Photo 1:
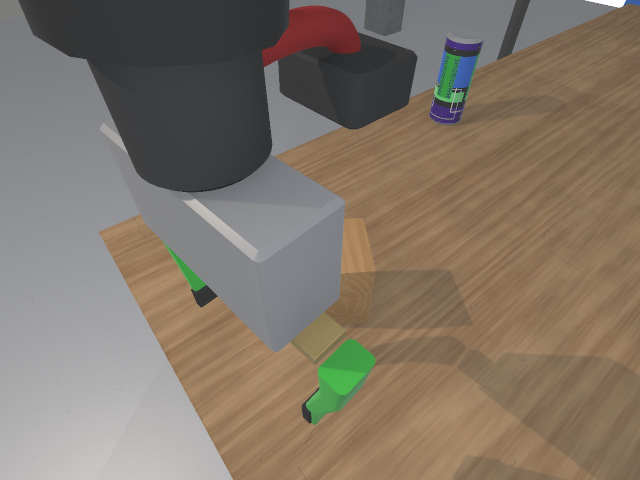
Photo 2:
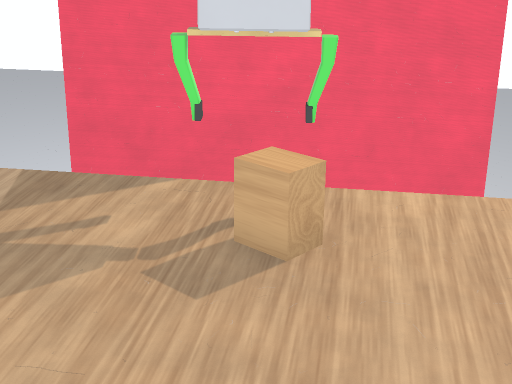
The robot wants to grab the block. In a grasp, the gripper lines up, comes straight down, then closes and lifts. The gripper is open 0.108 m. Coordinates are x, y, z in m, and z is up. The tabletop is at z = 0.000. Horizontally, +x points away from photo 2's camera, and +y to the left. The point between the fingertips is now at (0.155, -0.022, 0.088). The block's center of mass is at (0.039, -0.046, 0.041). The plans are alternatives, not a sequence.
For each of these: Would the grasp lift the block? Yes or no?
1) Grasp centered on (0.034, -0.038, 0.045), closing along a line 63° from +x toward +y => Yes
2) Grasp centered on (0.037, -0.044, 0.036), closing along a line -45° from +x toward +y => Yes
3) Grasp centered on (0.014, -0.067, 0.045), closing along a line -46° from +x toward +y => Yes
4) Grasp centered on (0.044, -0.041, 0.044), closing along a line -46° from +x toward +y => Yes
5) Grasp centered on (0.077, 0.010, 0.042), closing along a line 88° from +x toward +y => No
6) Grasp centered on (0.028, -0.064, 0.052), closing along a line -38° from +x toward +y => Yes
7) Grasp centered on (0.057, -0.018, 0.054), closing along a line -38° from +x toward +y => Yes
